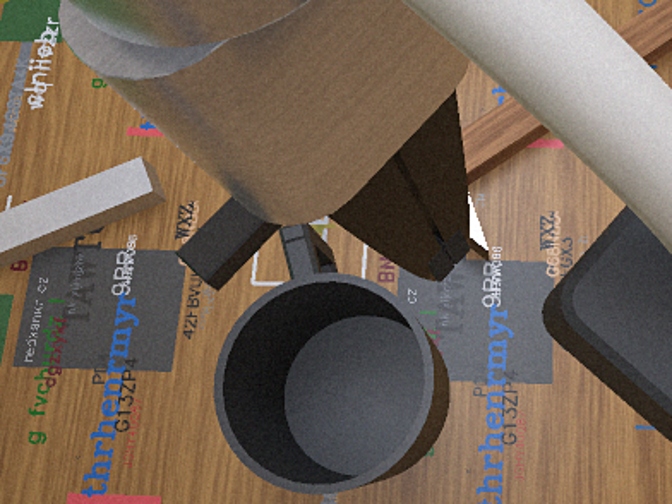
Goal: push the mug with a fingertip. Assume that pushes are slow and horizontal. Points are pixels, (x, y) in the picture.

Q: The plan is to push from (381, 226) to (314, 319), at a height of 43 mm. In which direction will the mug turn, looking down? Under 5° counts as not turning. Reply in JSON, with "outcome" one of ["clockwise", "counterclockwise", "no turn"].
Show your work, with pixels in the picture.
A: In the picture, it goes mostly down.
The center of mass is at (347, 376). Projected to the push's height, it's at (342, 374).
The push's line passes left of the center of mass.
Pushing down, left of the center of mass, turns it counterclockwise.
Answer: {"outcome": "counterclockwise"}
